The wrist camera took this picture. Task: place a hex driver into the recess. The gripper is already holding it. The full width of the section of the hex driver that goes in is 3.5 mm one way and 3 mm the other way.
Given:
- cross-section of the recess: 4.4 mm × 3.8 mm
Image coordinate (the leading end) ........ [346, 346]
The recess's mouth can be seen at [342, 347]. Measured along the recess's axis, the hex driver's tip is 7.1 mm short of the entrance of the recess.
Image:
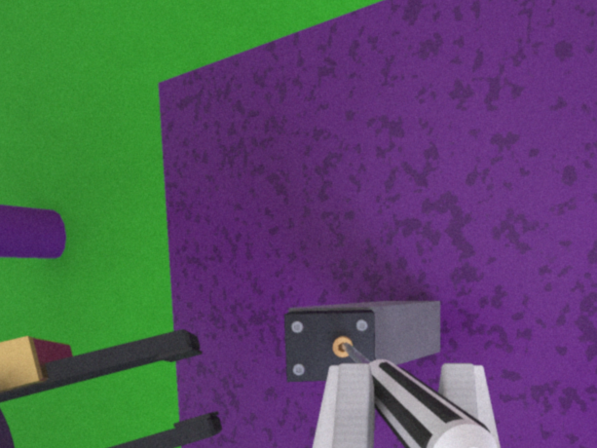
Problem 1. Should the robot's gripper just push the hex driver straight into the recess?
Not yet. Swing the hex driver's tail end 9° left, pivoting on its leading end. Shift the hex driver 1.5 mm left and 1.5 mm toward the bottom of the picture. Then guide it straight in.

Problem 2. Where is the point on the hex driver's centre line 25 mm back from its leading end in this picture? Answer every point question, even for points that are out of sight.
[355, 355]

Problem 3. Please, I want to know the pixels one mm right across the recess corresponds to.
2.4

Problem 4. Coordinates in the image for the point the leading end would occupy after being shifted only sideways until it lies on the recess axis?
[342, 349]

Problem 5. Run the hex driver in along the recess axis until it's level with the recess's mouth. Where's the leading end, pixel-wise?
[346, 343]
